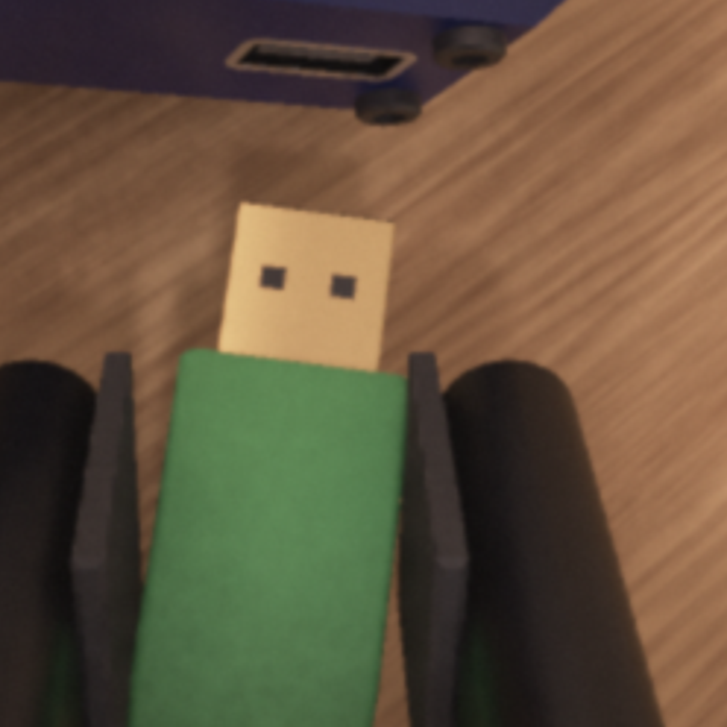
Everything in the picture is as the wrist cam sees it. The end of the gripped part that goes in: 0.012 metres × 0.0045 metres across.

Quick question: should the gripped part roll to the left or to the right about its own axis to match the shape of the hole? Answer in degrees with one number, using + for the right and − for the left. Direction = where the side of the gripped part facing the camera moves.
20
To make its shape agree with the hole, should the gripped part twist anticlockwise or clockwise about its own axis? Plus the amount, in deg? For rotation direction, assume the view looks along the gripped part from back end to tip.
20° clockwise
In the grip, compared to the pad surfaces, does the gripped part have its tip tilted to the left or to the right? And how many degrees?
8° right
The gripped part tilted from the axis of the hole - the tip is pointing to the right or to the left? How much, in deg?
9° right
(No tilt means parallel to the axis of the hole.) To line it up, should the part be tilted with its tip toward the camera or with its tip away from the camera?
Tilt it 4° with its tip toward the camera.
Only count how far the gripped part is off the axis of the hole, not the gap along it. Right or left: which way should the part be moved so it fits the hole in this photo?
right
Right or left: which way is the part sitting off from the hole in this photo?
left
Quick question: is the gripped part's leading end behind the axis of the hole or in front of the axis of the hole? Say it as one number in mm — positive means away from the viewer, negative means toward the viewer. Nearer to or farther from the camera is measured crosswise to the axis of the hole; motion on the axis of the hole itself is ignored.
1.0
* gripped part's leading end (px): (316, 219)
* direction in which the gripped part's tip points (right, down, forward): [0.13, -0.95, 0.28]
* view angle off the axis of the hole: 71°
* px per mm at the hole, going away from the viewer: 4.2
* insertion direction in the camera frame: [-0.03, -0.98, 0.22]
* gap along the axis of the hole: 12.4 mm
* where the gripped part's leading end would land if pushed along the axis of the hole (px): (311, 64)
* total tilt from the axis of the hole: 10°
